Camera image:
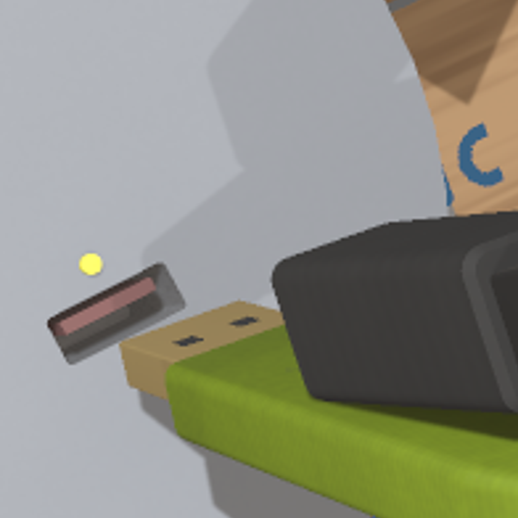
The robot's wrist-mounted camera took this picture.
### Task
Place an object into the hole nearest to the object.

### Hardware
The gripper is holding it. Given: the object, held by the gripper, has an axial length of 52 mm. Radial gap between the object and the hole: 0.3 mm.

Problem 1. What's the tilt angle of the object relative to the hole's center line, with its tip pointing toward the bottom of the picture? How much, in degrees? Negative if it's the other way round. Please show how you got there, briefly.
Tip at [183, 343]
30 mm back along its center line: [421, 417]
If it were straight, that would be at [375, 324]
The difference has a component of 99.0 px toward the bottom of the picture
At about 13.46 px/mm, that's 99.0 / 13.46 = 7.4 mm
Its tail end leans asin(7.4 / 30) = 14° that way, so its tip points toward the top of the picture
=> -14
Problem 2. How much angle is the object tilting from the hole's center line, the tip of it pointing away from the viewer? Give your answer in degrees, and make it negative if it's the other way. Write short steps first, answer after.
Tip at [183, 343]
30 mm back along its center line: [421, 417]
If it were straight, that would be at [375, 324]
The difference has a component of 40.0 px away from the viewer
At about 13.8 px/mm, that's 40.0 / 13.8 = 2.9 mm
Its tail end leans asin(2.9 / 30) = 6° that way, so its tip points toward the viewer
=> -6
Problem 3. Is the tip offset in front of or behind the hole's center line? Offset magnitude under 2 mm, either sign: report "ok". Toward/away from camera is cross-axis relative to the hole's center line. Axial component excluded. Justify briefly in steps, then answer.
Tip at [183, 343], hole at [116, 313]
Gap along the axis ≈ 5.9 mm
Pushed straight in, it lands at [154, 346]
Its miss has a component of 32.8 px away from the viewer
Scale that way ≈ 10.7 px/mm
Offset = 32.8 / 10.7 = 3.1 mm
=> Behind
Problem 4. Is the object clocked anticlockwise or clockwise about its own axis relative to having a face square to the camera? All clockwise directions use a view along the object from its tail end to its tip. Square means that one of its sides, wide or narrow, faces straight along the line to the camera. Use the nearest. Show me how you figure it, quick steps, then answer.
Across its tip, its midline runs from [178, 320] to [188, 365]
Square to the camera, that would run from [192, 320] to [174, 366]
So it's rolled about 36° anticlockwise
=> Anticlockwise
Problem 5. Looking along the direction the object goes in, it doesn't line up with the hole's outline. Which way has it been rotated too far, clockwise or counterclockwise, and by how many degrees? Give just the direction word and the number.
clockwise 8
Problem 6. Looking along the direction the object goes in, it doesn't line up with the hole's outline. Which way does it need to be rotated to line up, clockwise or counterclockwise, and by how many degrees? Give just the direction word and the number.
counterclockwise 8
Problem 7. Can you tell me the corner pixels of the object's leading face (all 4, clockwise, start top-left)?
[116, 341], [239, 298], [249, 344], [127, 387]
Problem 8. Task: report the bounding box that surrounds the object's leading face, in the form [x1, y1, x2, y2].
[116, 298, 249, 387]
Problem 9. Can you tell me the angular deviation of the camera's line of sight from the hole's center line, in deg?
23°
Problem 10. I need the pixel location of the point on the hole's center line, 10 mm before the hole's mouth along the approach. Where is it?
[165, 306]
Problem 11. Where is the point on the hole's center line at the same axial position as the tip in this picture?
[144, 309]
